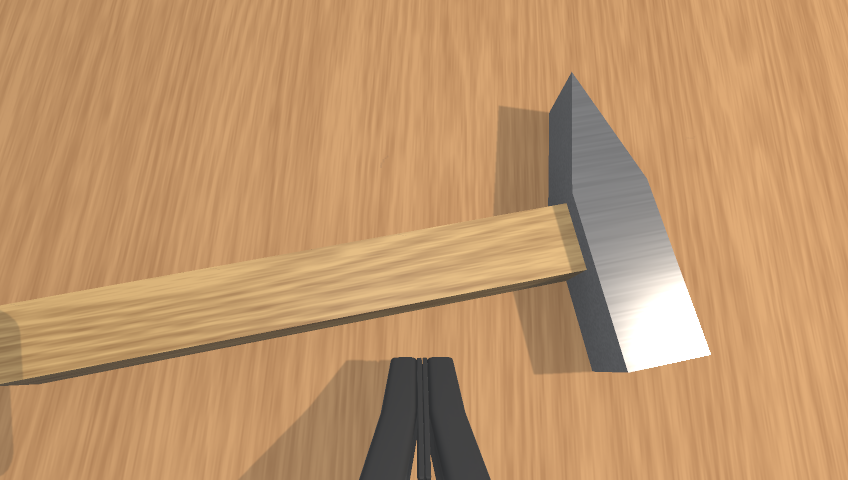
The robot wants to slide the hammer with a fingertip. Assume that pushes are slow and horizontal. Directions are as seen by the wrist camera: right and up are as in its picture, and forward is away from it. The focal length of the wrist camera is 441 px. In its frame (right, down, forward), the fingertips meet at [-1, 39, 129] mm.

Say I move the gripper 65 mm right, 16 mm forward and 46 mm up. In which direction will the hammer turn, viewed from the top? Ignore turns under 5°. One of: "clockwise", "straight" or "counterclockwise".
straight

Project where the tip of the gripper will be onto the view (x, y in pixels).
[621, 218]

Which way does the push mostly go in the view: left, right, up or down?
right

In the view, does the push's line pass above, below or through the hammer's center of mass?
Through it

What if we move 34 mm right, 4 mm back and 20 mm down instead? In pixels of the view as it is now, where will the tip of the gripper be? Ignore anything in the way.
[541, 449]

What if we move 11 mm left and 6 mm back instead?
[382, 381]

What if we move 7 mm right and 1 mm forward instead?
[445, 374]
